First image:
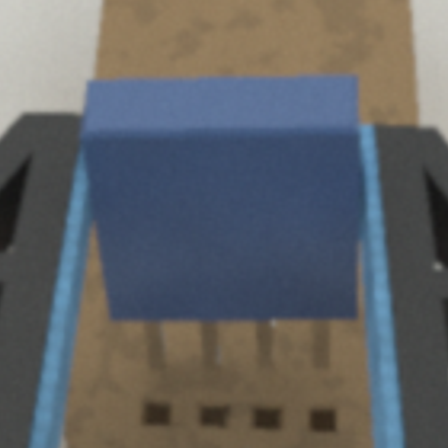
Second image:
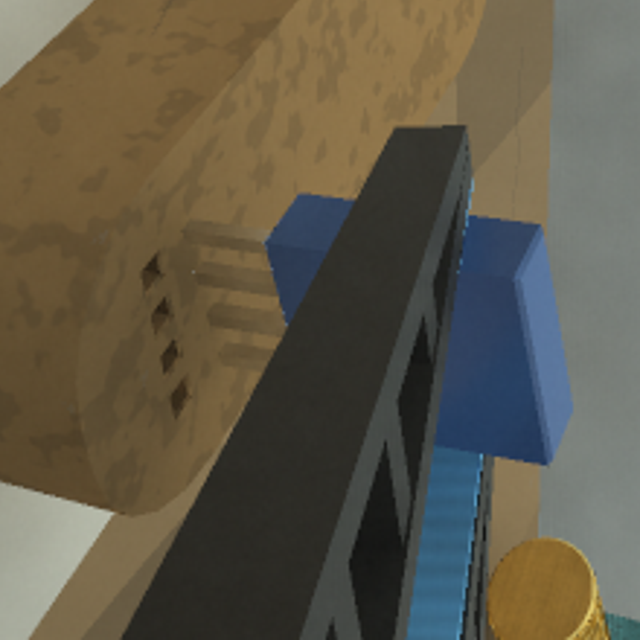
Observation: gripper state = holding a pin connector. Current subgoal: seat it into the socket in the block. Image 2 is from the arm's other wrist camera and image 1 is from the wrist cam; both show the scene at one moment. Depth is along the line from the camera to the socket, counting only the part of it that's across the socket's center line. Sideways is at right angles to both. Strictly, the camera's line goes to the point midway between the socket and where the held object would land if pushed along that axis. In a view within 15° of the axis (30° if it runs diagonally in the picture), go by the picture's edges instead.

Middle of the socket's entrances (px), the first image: (240, 415)
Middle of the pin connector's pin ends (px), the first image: (239, 363)
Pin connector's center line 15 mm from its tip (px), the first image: (228, 209)
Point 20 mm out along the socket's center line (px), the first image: (251, 208)
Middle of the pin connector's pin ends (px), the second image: (206, 293)
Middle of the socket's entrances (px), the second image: (167, 336)
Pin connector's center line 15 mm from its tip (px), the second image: (415, 326)
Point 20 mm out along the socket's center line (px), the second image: (460, 403)
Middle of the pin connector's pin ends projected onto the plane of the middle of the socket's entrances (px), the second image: (198, 291)
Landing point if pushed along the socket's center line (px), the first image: (239, 368)
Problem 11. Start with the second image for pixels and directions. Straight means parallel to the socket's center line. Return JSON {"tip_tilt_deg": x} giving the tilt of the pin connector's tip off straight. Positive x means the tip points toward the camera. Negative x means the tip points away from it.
{"tip_tilt_deg": -3}
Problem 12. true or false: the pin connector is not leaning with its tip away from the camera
false
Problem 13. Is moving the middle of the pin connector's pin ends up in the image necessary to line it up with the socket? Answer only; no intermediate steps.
No
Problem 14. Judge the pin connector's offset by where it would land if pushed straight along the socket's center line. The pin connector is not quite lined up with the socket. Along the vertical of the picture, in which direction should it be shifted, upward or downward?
Downward
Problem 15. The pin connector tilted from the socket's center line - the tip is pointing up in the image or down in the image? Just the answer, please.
Down
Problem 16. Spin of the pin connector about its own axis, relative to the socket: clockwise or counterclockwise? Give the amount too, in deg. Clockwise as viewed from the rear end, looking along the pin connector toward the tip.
0°
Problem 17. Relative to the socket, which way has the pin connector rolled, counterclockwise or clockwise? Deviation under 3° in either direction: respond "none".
none
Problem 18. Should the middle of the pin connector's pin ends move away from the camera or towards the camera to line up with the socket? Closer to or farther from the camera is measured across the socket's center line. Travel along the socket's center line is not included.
Towards
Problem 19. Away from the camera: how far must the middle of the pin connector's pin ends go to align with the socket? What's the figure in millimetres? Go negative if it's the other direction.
-2.3
